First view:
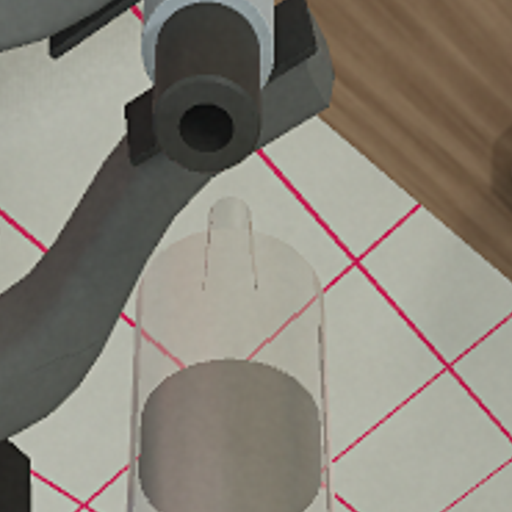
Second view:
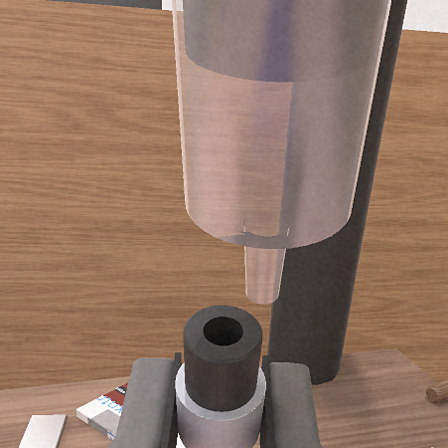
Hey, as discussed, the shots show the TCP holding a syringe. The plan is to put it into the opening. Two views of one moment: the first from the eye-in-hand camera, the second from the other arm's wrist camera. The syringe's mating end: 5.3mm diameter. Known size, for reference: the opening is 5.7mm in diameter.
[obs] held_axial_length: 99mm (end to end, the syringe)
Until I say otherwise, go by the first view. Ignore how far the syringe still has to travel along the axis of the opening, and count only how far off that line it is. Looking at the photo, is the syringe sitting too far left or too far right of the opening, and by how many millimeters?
Too far right, 2.5 mm
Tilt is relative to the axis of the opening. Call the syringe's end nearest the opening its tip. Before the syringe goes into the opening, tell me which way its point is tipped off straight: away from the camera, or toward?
Away
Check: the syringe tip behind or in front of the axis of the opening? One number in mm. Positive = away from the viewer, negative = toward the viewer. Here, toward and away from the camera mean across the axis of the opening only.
4.2
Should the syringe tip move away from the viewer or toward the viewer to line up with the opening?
toward
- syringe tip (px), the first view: (229, 214)
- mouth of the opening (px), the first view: (206, 128)
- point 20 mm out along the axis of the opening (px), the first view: (203, 271)
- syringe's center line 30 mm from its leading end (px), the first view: (230, 435)
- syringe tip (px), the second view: (262, 293)
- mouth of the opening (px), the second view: (223, 330)
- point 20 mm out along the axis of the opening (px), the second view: (228, 207)
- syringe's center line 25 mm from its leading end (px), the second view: (274, 94)
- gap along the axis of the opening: 7.4 mm
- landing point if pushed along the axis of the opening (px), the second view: (257, 332)
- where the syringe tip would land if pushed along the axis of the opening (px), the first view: (230, 164)
